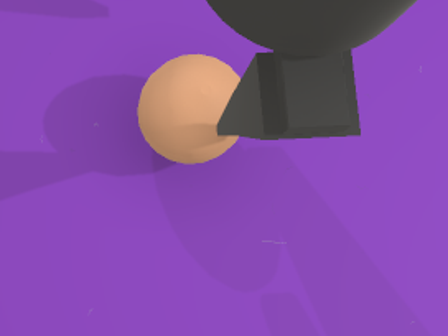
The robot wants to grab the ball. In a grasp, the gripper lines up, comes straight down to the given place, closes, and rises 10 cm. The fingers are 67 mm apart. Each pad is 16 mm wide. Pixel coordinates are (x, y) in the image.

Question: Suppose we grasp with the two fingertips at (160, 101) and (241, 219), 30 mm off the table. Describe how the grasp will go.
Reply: A finger hits the ball on the way in.
